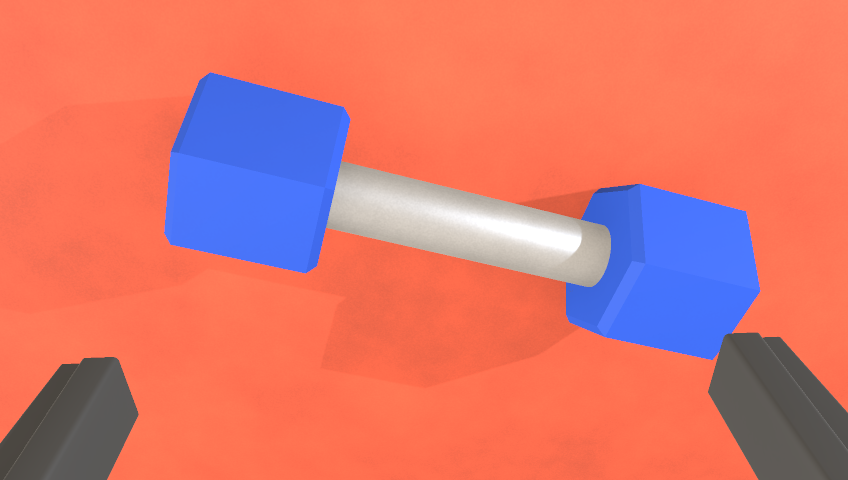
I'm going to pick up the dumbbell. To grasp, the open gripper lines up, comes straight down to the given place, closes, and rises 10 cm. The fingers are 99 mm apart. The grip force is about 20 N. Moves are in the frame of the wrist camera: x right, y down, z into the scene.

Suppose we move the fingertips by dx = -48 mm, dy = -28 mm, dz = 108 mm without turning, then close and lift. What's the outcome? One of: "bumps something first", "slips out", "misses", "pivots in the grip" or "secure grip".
bumps something first

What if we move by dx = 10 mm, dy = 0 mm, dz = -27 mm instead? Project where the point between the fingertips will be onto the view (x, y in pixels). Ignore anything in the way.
[506, 421]
